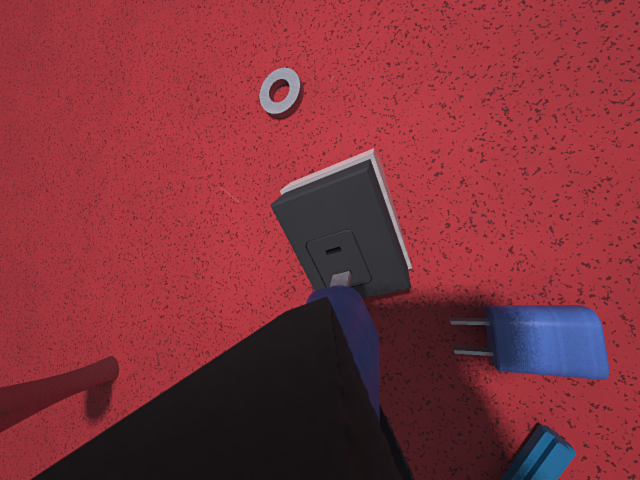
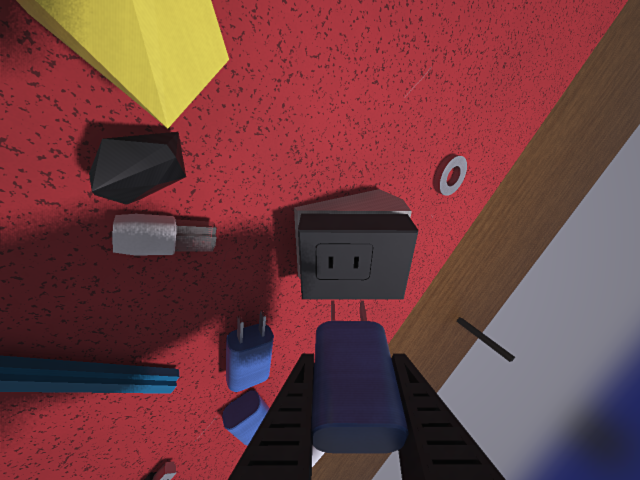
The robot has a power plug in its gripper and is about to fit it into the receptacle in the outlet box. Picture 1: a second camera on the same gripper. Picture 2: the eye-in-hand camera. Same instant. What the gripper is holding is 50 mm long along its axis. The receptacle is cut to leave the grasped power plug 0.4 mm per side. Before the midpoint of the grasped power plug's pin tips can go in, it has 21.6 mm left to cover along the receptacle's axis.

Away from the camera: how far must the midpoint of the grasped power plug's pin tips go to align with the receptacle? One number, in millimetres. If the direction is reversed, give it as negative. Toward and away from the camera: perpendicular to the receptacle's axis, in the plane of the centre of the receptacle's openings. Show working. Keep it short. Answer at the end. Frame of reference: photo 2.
Photo 2: tip at (347, 305), receptacle at (343, 262)
Photo 1: tip at (348, 288), receptacle at (338, 262)
Let g be the gap along the axis, d the offset away from photo 2's camera, and s the offset to the right in photo 2
s ≈ -0.5 mm
In photo 2 it looks 18.7 mm out along the axis: 0.59 g + 0.81 d = 18.7
In photo 1 it looks 7.8 mm out along the axis: 0.55 g - 0.57 d - 0.61 s = 7.8
Solving: g = 21.4 mm, d = 7.5 mm
=> -7.5

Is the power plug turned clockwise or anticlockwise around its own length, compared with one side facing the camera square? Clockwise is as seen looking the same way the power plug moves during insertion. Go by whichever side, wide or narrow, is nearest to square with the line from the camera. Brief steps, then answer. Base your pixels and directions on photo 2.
Across its tip, its midline runs from (331, 304) to (363, 305)
Square to the camera, that would run from (331, 306) to (363, 303)
So it's rolled about 7° clockwise
=> Clockwise

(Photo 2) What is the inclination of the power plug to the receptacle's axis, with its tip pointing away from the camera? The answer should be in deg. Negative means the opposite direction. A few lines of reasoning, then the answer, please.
If it were straight, the power plug would be seen about 45° from end-on
It's seen about 46° from end-on
Its back end leans 46 - 45 = 1° further from the camera, so its tip points nearer to the camera
=> -1
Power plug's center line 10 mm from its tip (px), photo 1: (345, 307)
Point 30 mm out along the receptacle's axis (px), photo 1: (325, 309)
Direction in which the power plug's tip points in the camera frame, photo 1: [0.17, -0.44, 0.88]
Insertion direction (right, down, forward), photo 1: [0.19, -0.43, 0.88]
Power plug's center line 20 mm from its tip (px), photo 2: (350, 344)
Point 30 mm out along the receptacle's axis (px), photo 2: (348, 306)
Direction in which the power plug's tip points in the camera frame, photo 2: [0.00, -0.51, 0.86]
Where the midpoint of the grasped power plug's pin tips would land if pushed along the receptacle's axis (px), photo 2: (343, 274)
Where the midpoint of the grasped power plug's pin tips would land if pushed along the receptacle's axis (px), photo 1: (354, 257)

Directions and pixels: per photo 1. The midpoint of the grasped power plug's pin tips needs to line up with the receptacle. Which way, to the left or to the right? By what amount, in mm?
6.0 mm left

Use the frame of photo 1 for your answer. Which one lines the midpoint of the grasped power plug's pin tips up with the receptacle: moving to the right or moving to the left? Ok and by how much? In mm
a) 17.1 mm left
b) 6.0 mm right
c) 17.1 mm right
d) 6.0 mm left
d
